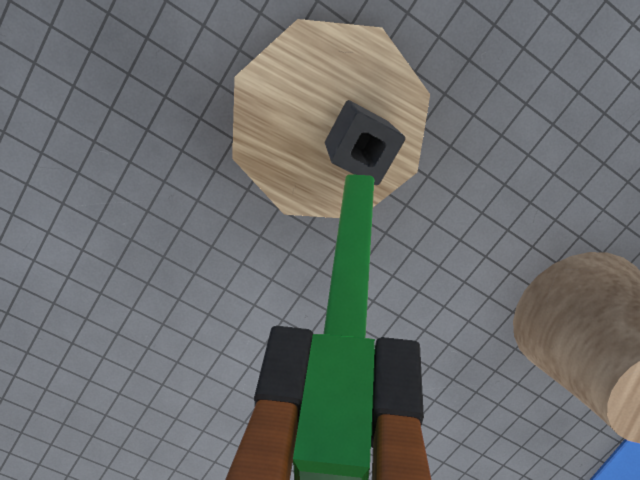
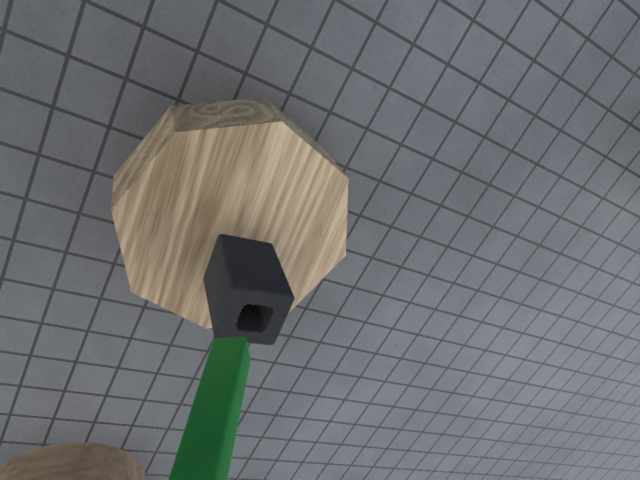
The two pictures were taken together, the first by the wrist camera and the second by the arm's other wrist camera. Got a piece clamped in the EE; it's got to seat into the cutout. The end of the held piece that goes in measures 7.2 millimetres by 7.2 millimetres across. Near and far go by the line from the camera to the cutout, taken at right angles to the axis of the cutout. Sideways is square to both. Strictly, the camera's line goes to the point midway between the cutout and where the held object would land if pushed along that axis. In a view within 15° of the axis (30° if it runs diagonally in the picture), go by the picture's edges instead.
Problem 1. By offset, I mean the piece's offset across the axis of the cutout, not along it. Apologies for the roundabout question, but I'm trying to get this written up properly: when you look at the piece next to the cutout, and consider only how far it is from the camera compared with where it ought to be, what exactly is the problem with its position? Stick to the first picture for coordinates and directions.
It's too far from the camera
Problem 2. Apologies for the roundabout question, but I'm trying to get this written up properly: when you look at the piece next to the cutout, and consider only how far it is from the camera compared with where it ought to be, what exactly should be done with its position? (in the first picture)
Move it closer to the camera
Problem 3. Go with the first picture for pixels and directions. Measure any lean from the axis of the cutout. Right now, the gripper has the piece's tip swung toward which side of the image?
Right
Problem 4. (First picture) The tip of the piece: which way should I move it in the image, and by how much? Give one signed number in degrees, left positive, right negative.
16.6°
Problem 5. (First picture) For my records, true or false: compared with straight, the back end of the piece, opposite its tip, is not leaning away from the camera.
False
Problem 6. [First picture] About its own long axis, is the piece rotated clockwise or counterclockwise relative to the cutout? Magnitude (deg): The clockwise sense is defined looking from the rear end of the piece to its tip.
counterclockwise, 27.2 degrees
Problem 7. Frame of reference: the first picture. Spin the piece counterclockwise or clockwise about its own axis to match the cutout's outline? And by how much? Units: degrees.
clockwise, 27.2 degrees
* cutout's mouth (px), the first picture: (368, 149)
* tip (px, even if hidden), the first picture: (359, 186)
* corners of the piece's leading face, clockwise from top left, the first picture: (347, 174), (372, 176), (371, 197), (346, 196)
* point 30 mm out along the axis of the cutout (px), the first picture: (388, 180)
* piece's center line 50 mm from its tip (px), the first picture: (344, 338)
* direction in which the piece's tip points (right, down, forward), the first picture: [0.11, -0.62, 0.78]
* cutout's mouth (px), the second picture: (254, 318)
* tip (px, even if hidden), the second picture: (231, 350)
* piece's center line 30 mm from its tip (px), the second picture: (201, 468)
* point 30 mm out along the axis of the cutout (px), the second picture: (285, 421)
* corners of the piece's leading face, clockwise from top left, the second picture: (214, 339), (244, 336), (249, 361), (219, 364)
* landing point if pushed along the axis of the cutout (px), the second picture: (223, 313)
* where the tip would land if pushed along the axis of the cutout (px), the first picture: (353, 173)
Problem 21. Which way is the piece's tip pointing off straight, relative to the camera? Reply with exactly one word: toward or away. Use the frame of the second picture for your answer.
away
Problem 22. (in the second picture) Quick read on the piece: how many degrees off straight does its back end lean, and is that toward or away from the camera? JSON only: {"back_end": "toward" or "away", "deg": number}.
{"back_end": "toward", "deg": 10.5}
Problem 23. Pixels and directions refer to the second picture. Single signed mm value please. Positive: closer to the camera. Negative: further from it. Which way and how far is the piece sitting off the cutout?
4
